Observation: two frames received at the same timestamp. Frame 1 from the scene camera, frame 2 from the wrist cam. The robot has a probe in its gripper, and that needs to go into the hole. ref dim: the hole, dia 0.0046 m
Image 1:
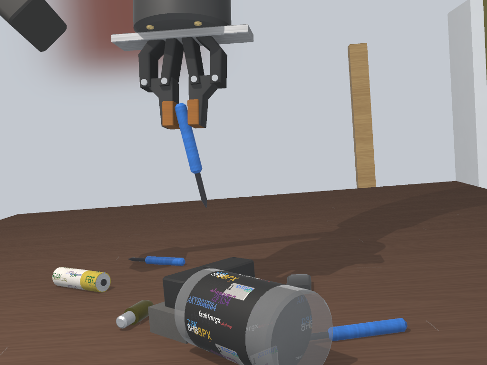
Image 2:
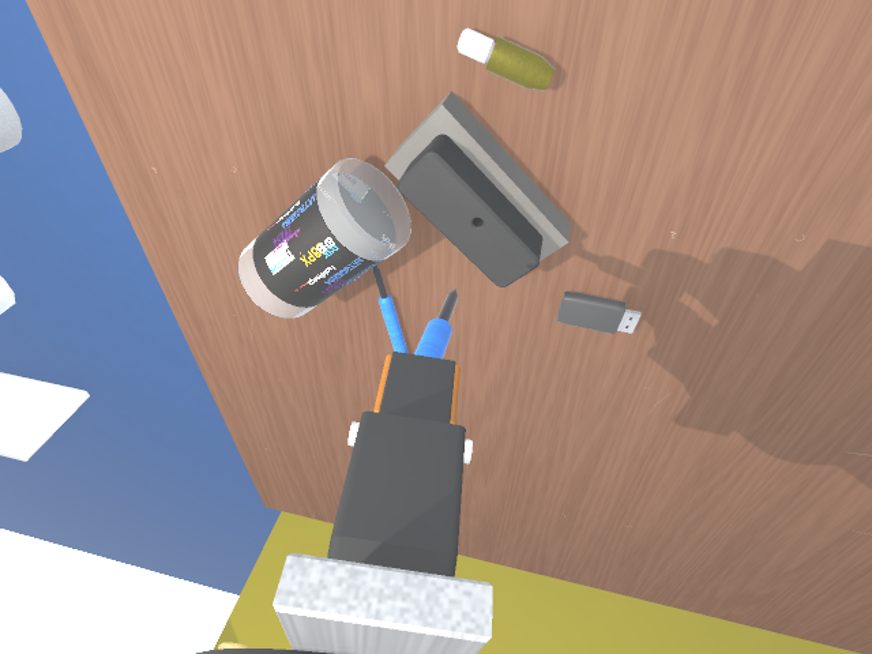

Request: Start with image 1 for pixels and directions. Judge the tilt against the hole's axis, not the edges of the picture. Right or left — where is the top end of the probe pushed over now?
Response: It is pushed over to the left.
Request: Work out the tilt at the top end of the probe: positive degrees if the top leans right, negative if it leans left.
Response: -9°
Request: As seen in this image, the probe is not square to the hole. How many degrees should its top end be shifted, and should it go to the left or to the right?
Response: 9 degrees, to the right
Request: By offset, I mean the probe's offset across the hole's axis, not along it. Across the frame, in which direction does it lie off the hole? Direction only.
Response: right
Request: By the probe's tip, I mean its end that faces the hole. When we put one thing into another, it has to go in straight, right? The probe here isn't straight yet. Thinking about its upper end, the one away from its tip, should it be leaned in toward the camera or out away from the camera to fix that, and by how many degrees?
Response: In toward the camera, 2 degrees.
